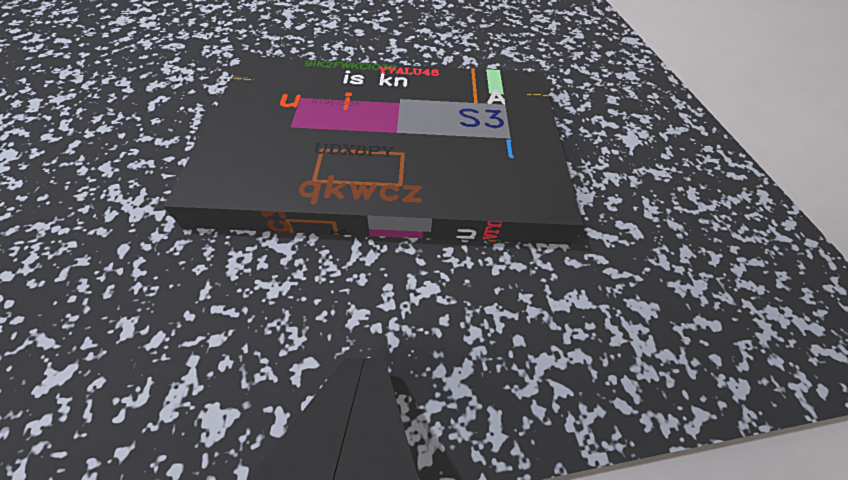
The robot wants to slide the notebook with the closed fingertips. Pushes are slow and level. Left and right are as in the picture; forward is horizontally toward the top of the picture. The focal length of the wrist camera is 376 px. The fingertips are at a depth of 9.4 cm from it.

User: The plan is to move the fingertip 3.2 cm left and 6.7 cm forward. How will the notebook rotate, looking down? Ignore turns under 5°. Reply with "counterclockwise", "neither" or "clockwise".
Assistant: clockwise

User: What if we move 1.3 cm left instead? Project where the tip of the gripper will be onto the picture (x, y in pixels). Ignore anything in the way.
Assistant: (314, 372)

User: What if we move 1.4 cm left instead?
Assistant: (310, 372)
